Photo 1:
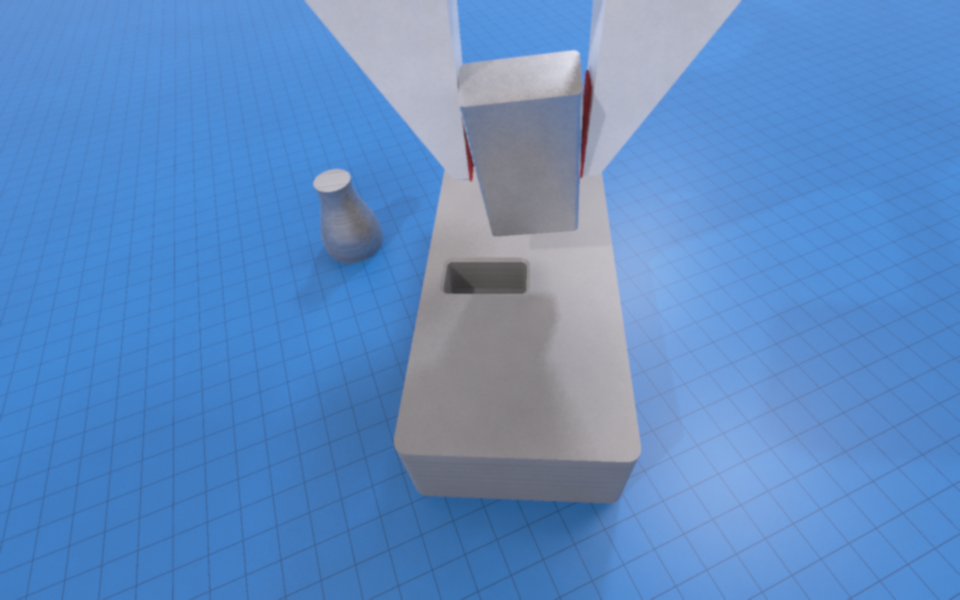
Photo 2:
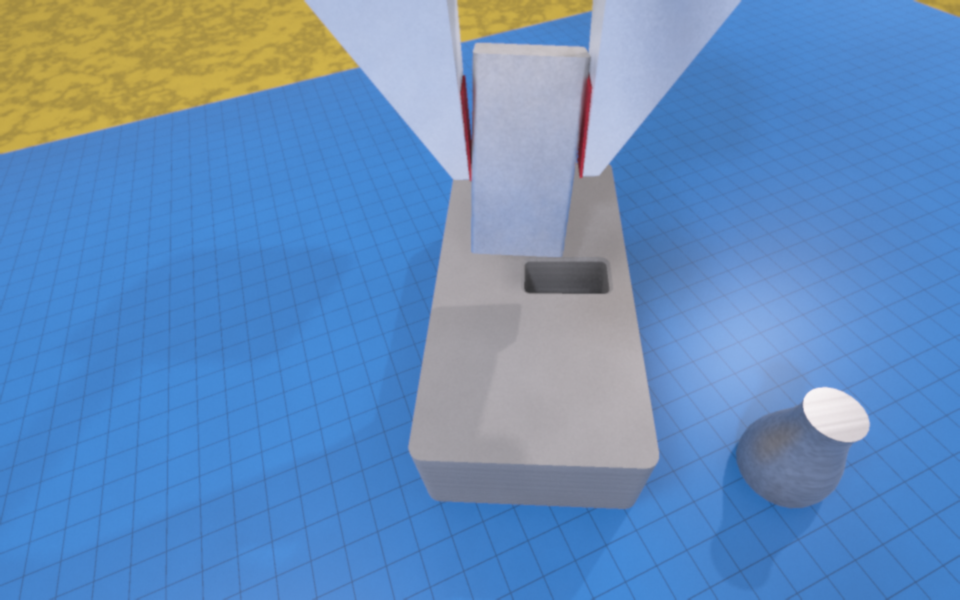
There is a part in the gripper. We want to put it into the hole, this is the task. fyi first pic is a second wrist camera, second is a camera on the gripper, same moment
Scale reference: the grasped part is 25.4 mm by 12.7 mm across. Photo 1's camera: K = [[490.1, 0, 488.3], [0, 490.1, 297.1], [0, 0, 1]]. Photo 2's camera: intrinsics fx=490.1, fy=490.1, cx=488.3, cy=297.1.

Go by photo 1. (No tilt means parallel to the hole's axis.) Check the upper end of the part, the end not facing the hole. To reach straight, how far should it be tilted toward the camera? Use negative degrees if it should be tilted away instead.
-14°

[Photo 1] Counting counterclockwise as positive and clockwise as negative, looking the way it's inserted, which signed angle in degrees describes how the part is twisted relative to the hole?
2°

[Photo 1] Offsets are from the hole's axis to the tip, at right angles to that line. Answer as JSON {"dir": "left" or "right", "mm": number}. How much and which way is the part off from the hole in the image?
{"dir": "right", "mm": 16}

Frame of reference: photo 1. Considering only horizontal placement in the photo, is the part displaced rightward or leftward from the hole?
It's displaced rightward.

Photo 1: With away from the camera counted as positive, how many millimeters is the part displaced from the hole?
5 mm

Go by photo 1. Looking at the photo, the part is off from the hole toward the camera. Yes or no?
No

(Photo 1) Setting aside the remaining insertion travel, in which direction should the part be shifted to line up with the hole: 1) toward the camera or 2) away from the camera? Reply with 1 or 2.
1

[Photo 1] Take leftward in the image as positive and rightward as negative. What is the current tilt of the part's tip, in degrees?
-5°

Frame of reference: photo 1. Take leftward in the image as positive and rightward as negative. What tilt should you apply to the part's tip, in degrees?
5°
